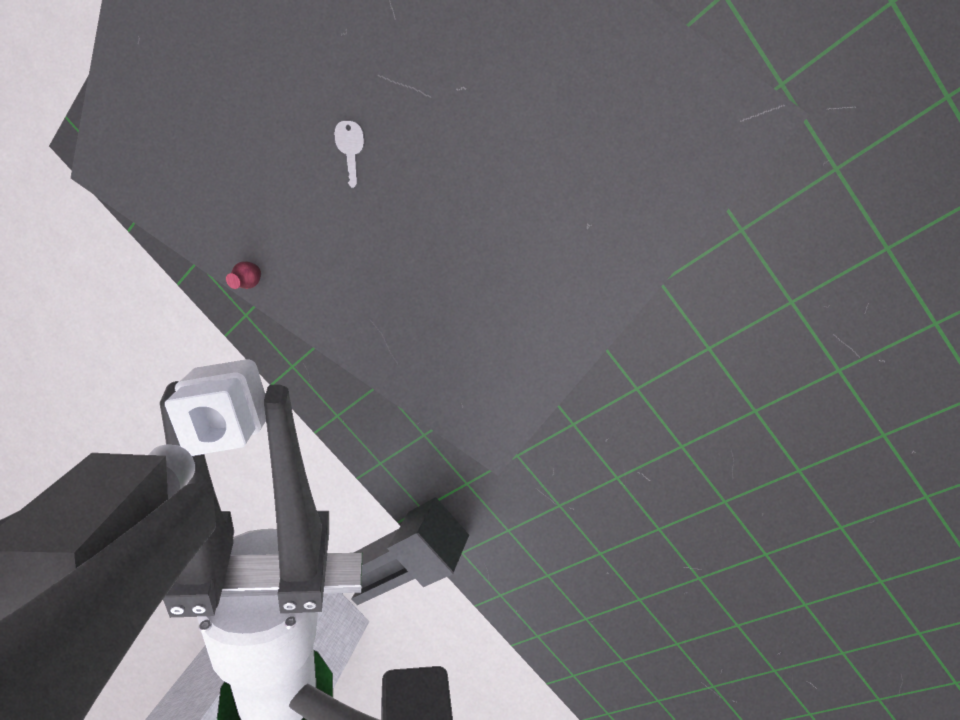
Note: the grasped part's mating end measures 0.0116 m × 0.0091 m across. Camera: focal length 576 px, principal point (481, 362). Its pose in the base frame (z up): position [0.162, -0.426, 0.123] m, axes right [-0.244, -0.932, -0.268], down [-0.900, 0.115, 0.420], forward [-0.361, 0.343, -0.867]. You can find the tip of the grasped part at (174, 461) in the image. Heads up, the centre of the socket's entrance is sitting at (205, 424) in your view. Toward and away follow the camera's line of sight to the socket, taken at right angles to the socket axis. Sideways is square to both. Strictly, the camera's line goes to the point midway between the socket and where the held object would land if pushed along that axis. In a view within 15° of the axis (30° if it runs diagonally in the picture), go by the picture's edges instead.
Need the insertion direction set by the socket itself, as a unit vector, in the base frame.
[0.00, 0.35, -0.94]

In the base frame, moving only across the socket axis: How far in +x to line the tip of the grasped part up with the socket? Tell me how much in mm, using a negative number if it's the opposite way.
-3

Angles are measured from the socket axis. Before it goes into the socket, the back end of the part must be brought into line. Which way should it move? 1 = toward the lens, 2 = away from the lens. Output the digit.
2

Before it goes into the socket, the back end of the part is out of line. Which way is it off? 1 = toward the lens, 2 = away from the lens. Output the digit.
1

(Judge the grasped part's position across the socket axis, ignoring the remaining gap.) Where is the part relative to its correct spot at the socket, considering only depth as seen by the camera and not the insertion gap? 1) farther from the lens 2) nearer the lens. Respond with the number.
2

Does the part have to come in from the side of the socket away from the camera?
No

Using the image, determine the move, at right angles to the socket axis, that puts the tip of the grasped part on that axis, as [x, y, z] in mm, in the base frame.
[-3.2, 4.2, 1.6]

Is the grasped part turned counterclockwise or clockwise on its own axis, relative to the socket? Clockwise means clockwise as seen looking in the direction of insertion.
clockwise

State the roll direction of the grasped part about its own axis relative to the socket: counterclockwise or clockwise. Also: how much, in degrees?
clockwise, 15°
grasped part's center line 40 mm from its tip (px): (89, 556)
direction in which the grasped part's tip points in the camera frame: [-0.12, -0.28, 0.95]
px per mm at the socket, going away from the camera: 3.0
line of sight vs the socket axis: 34°
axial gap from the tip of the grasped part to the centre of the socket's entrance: 29 mm
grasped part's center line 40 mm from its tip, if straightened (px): (83, 571)
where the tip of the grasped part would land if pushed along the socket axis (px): (215, 411)
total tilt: 5°
